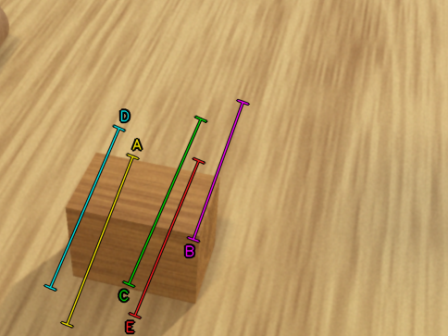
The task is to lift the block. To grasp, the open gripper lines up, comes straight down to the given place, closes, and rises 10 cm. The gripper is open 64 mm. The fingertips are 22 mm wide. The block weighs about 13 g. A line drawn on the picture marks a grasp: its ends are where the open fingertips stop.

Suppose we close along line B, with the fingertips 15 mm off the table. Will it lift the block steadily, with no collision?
No
